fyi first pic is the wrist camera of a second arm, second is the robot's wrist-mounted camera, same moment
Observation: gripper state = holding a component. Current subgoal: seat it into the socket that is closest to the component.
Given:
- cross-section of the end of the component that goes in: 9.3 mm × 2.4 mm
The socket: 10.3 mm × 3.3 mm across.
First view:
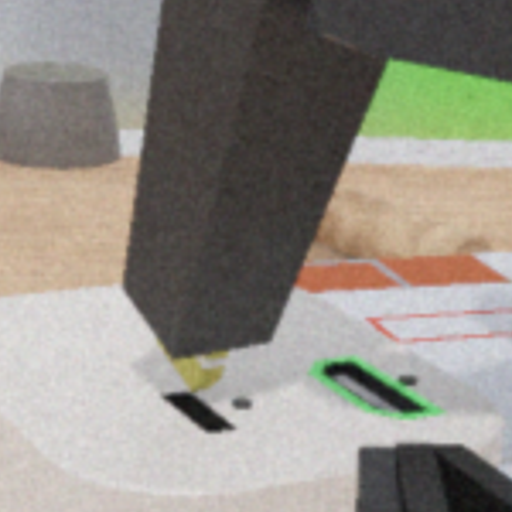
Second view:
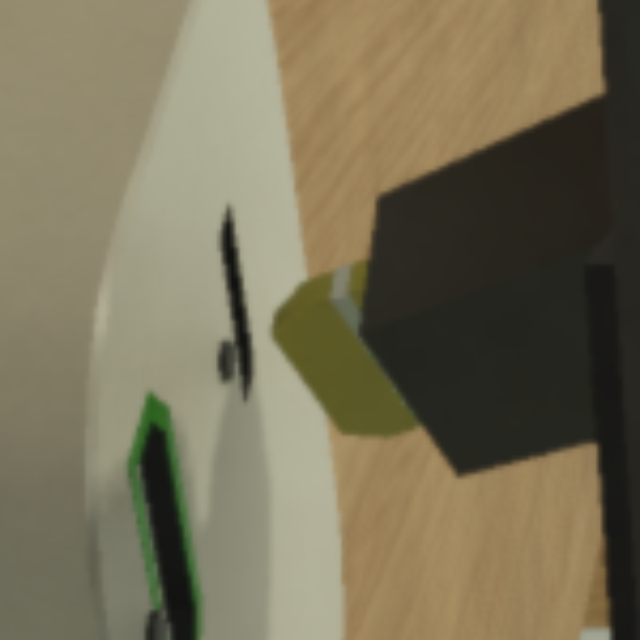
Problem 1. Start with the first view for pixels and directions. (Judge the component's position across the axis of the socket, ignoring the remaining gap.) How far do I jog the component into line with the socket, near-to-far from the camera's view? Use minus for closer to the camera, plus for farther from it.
-3.9 mm

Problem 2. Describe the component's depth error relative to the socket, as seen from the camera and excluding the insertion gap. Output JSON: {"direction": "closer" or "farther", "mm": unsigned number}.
{"direction": "farther", "mm": 3.9}

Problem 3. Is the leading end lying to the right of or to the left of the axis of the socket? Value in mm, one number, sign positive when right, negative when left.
-1.6

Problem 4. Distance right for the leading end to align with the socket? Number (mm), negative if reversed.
+1.6

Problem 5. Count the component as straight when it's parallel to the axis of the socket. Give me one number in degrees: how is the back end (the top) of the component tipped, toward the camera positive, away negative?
+19°

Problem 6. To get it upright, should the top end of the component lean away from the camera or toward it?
away

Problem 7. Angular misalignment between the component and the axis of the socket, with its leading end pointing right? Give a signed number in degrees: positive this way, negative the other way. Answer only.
-10

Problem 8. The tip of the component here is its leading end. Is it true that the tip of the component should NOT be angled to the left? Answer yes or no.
yes
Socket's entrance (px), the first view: (198, 411)
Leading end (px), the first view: (182, 365)
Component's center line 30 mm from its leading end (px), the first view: (258, 86)
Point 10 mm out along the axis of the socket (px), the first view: (203, 307)
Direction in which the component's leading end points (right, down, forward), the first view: [-0.24, 0.73, 0.64]
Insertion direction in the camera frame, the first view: [-0.06, 0.92, 0.38]
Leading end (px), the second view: (308, 373)
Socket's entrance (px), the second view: (237, 303)
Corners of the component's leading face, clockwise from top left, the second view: (274, 309), (346, 410), (342, 436), (270, 336)
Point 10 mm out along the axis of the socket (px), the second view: (445, 296)
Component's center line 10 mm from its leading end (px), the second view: (493, 308)
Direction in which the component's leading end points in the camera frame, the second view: [-0.93, 0.34, 0.15]
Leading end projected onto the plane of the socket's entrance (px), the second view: (247, 375)
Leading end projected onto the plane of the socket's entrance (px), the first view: (181, 395)
